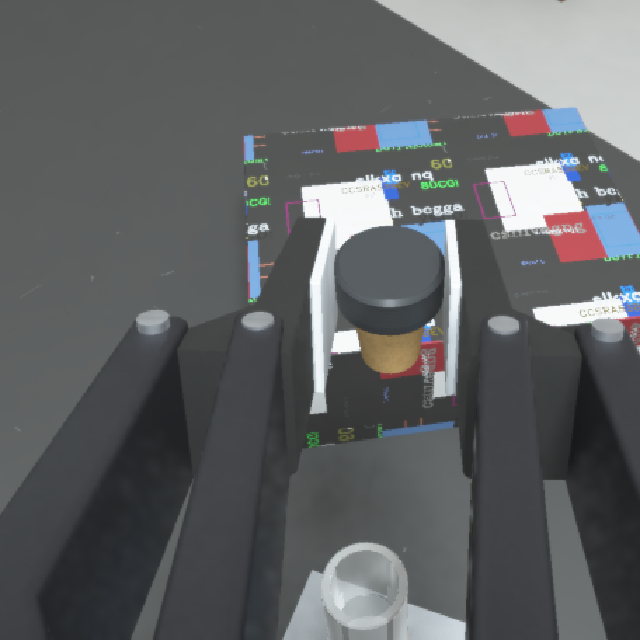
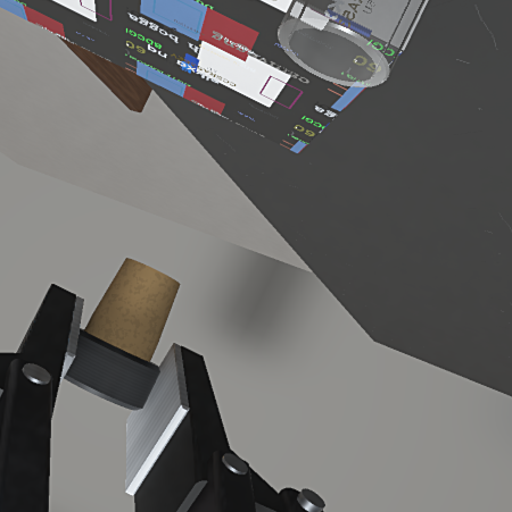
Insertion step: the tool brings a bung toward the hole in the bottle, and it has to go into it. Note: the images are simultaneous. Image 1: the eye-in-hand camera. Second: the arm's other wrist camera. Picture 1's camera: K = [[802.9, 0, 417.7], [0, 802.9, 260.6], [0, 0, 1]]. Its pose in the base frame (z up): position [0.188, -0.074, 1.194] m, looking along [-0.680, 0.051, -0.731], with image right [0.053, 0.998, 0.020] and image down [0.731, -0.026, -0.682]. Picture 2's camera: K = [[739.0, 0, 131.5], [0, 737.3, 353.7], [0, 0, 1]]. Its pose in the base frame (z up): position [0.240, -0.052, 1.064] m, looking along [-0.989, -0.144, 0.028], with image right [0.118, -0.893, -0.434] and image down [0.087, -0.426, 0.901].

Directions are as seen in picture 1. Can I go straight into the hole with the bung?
Not yet. Shift the bung 8 mm left and 34 mm towards the camera. Then push it straight in.
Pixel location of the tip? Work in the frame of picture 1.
(390, 349)
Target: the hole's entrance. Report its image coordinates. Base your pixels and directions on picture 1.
(364, 583)
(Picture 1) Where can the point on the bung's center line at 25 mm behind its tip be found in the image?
(389, 273)
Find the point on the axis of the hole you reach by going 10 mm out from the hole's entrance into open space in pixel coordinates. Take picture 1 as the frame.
(363, 566)
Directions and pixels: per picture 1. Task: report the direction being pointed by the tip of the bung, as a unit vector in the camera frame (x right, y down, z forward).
[-0.02, 0.68, 0.73]
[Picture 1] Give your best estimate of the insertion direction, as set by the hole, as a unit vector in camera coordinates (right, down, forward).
[-0.02, 0.68, 0.73]
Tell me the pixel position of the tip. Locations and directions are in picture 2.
(153, 271)
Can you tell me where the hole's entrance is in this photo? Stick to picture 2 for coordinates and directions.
(331, 56)
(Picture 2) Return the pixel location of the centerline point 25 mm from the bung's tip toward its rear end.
(102, 375)
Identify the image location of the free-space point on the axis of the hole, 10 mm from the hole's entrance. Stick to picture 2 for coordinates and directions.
(305, 109)
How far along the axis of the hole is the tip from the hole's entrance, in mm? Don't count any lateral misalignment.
43 mm
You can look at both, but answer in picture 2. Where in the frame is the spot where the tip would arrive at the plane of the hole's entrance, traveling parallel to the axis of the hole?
(240, 90)
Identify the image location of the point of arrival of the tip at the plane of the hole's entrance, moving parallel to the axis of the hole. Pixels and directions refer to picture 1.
(391, 448)
